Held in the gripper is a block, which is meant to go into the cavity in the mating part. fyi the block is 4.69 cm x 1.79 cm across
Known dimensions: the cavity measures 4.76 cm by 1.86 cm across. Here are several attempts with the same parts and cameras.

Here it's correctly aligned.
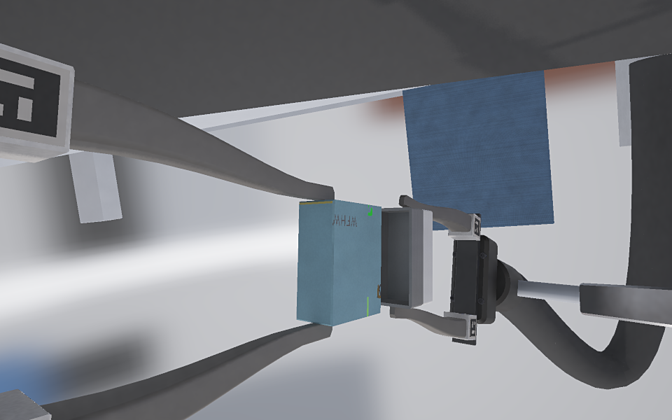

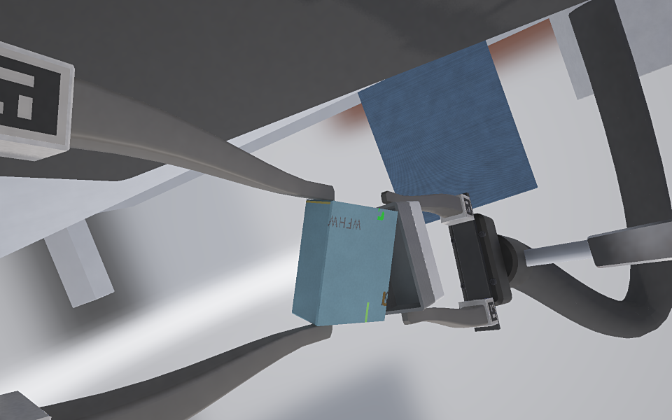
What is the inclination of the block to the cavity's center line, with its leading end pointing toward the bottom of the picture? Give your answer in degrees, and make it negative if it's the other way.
+14.2
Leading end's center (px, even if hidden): (377, 262)
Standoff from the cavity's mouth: 12 mm

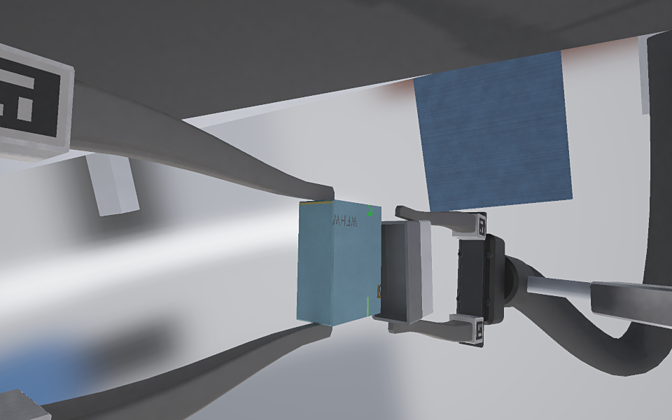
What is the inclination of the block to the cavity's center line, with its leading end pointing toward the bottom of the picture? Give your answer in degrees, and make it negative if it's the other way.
+3.0
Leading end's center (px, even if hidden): (364, 258)
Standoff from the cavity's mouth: 21 mm

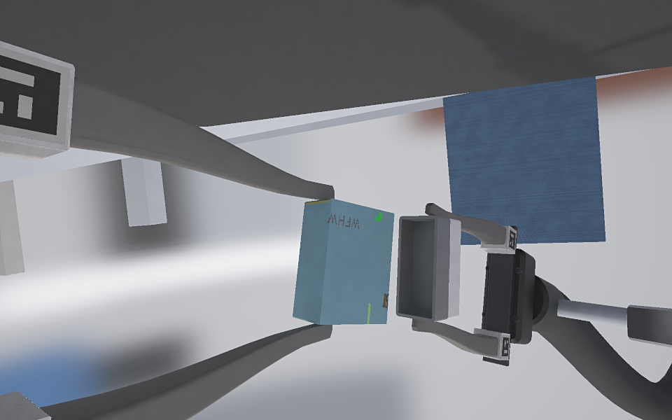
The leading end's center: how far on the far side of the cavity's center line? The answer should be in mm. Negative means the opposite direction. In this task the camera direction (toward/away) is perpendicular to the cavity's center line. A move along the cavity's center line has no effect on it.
+3
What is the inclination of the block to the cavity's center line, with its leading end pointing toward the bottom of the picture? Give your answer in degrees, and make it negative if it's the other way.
+4.5
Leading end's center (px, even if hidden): (376, 266)
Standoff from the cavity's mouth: 29 mm

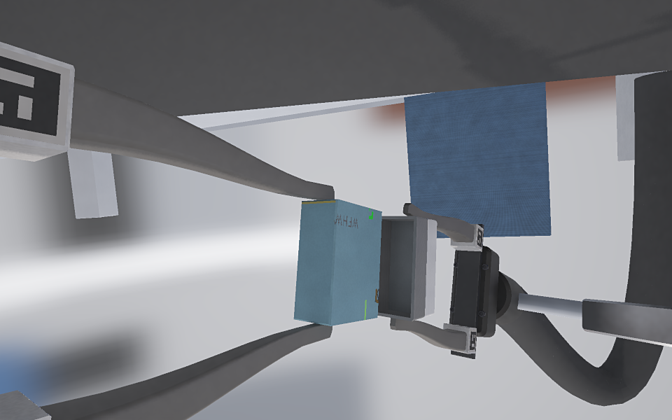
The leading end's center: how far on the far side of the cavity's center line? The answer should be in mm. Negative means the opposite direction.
+4
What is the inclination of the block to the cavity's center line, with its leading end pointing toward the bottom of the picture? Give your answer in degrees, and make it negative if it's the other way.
+2.1
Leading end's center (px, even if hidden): (363, 262)
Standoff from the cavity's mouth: 23 mm

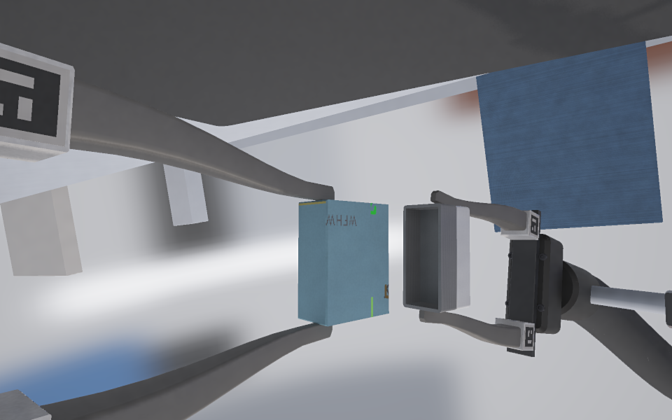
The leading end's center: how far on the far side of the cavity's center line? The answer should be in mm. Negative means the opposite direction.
+7
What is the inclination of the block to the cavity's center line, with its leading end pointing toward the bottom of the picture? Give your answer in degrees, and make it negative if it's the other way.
-1.2
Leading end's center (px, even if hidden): (374, 257)
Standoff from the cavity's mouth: 26 mm

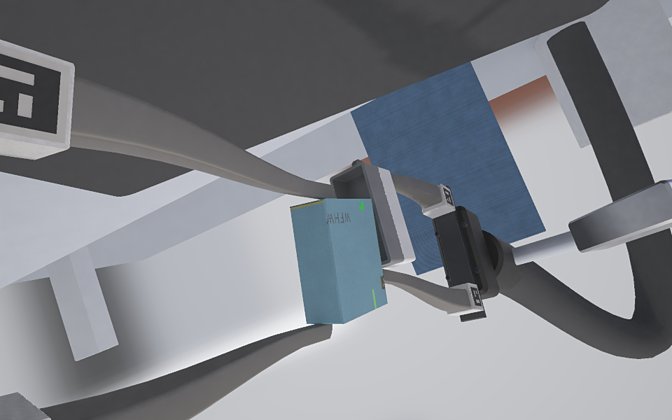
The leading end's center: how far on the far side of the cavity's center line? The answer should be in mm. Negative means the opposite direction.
-7
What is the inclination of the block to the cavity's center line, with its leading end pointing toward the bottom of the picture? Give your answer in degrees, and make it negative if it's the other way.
-5.2
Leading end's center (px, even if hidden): (363, 252)
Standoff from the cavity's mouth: 5 mm

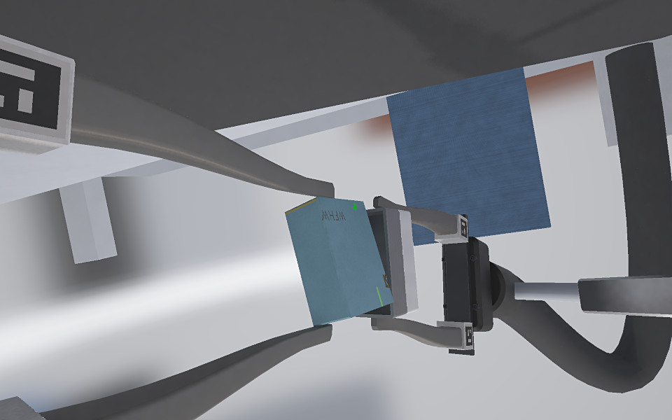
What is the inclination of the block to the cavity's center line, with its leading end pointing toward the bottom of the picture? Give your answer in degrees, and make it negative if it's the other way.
-2.3
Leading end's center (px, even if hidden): (362, 255)
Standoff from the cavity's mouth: 6 mm
